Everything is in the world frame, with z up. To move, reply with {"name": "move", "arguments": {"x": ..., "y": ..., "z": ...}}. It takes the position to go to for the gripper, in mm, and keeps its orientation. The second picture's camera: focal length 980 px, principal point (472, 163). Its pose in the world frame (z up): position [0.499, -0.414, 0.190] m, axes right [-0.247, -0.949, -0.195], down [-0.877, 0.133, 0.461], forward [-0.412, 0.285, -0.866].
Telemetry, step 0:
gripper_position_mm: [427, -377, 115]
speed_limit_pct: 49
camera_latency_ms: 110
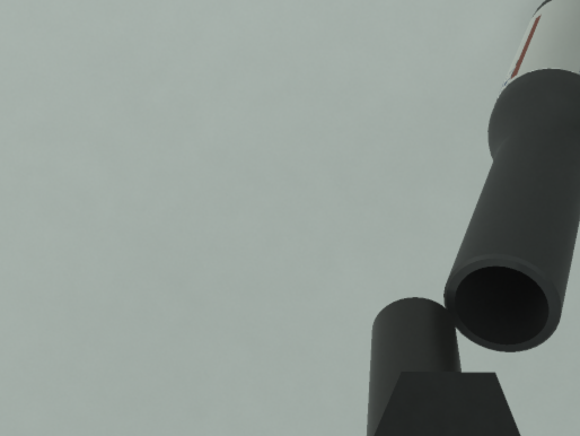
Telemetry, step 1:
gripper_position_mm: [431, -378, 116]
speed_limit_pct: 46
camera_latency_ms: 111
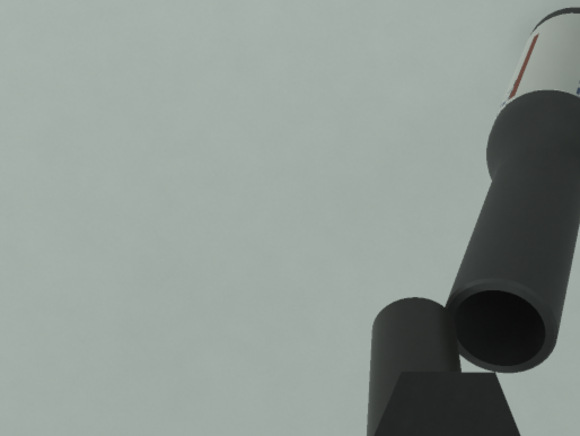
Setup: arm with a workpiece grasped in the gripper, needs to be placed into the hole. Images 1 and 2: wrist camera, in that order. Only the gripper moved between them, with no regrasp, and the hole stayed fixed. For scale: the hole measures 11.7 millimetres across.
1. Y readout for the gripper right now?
-378
